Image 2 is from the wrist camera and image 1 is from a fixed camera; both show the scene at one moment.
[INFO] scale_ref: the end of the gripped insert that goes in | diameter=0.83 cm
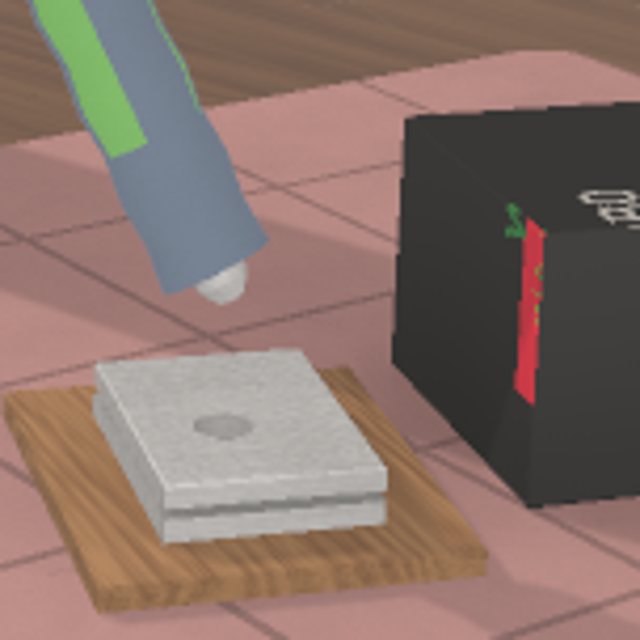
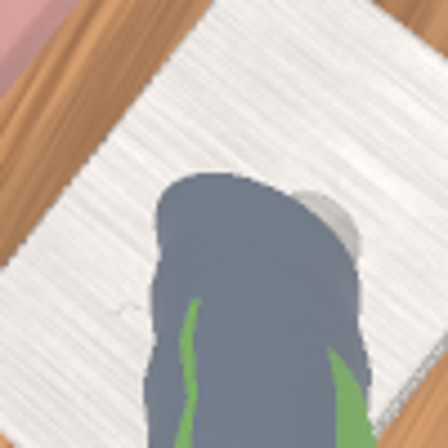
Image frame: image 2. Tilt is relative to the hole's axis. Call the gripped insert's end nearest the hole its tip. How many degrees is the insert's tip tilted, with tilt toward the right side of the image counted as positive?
-11°
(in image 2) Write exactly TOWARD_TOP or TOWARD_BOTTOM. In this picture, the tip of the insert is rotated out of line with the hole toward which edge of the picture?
TOWARD_TOP
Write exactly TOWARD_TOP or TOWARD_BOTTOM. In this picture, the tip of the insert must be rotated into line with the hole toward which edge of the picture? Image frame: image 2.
TOWARD_BOTTOM
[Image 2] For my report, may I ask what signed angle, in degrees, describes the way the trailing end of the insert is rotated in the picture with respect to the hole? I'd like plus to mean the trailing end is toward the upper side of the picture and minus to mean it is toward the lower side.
-26°
